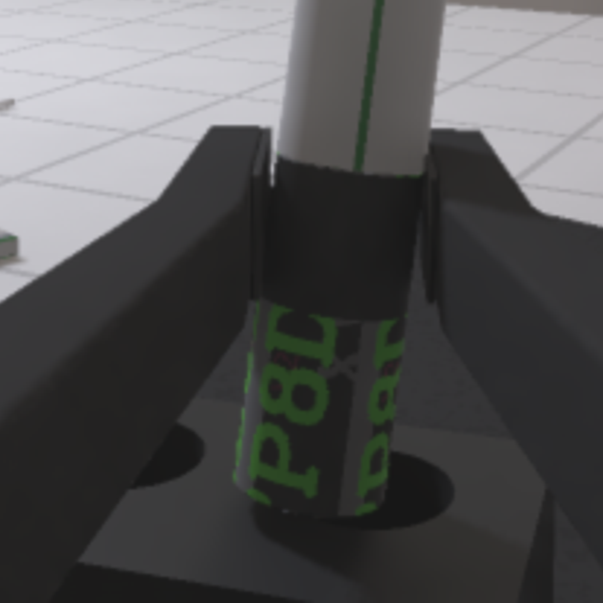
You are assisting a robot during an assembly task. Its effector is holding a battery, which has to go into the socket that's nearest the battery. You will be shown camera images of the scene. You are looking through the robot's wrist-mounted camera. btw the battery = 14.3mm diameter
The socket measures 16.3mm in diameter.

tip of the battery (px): (308, 489)
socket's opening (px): (370, 486)
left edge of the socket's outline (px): (285, 484)
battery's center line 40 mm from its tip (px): (362, 67)
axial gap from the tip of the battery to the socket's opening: 1.3 mm
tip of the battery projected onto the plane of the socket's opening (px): (308, 502)
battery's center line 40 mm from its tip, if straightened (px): (312, 70)

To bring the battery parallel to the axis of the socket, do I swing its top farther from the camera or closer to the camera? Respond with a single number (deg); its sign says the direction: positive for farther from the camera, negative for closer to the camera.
-7

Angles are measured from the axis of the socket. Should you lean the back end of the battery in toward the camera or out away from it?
toward

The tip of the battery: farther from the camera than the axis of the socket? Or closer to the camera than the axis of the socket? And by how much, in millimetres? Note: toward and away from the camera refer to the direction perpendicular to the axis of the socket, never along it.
closer, 3.4 mm

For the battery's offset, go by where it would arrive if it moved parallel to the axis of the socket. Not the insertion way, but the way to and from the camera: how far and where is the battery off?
3.4 mm too close to the camera

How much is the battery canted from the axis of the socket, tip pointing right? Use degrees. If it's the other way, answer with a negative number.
-7
